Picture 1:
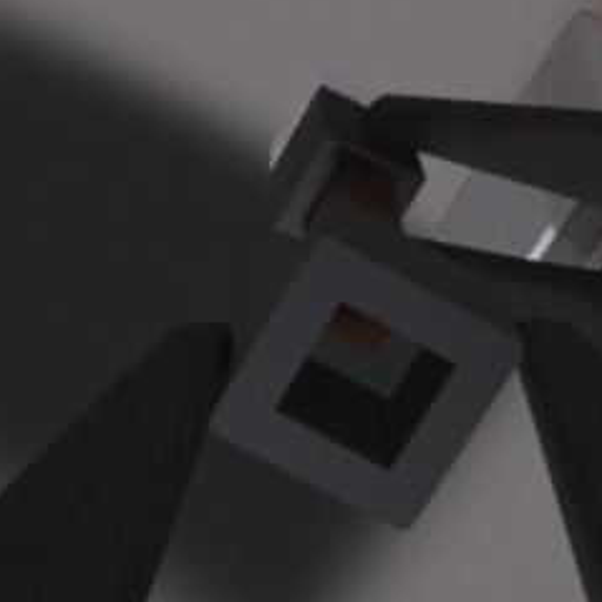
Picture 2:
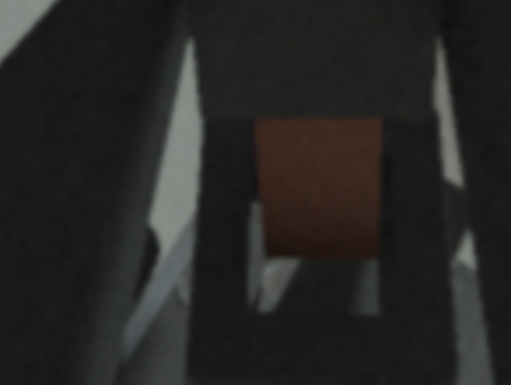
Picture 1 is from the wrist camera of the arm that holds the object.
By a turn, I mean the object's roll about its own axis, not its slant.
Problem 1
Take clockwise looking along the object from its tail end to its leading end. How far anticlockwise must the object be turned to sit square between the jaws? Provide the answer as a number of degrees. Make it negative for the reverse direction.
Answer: 31
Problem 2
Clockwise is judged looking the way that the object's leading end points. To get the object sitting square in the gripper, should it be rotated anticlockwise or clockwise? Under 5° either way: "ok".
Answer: Anticlockwise
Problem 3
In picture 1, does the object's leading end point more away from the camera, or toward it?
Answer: Away
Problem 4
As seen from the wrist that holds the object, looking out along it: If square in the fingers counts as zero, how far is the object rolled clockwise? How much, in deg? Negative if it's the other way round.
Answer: 31
